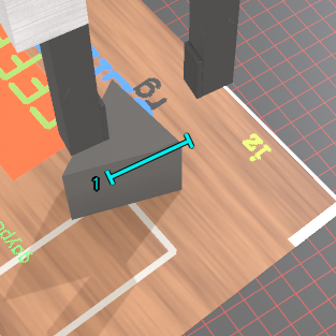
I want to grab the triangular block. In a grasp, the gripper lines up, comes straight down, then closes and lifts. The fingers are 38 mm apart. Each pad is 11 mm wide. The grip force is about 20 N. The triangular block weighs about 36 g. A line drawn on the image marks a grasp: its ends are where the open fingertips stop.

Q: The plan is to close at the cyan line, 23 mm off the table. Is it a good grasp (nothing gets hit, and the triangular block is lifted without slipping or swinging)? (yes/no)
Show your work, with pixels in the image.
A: Open fingertips: [110, 177] and [189, 140]
Way in: a finger hits the triangular block at [68, 164].
Answer: no
